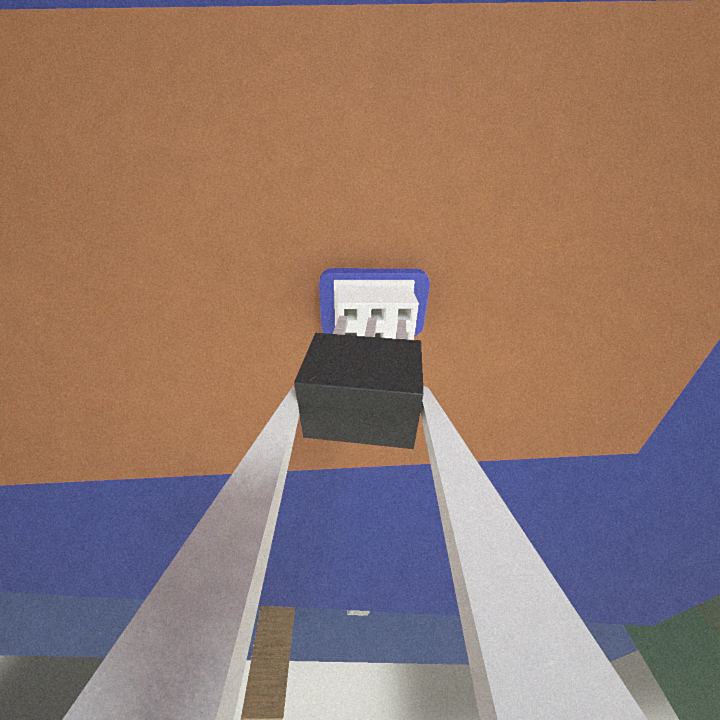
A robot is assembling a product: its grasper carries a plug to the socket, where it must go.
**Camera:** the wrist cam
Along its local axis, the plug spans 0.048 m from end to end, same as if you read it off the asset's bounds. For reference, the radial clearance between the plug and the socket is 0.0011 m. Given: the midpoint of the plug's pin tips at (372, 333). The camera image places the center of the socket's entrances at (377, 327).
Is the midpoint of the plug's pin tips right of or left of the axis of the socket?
left

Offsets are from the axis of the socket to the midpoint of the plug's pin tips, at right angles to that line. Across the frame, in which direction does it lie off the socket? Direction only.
left

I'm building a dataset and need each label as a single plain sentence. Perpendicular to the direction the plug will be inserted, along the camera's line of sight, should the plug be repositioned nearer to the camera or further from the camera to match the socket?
It should be repositioned further from the camera.

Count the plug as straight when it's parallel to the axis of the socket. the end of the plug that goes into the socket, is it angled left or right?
right

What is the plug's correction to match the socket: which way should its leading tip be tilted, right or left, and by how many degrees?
Left, 10 degrees

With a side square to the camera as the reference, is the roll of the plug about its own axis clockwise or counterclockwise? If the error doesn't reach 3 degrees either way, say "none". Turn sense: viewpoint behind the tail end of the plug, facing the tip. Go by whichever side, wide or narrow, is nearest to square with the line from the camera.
counterclockwise

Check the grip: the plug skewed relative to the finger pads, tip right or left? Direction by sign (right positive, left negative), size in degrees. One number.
7

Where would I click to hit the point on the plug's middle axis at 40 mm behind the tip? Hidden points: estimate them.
(360, 401)

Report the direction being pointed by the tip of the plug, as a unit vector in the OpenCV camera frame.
[0.12, -0.61, 0.78]

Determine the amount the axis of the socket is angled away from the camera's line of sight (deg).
29 degrees

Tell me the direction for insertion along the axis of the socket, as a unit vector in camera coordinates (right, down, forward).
[-0.04, -0.56, 0.83]

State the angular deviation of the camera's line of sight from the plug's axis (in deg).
34 degrees

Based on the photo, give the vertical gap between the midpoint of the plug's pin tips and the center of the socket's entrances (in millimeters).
10 mm

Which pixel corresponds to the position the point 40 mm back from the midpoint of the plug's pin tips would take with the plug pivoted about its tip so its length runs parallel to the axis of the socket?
(381, 395)

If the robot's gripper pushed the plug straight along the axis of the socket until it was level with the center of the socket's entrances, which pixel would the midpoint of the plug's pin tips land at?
(370, 322)
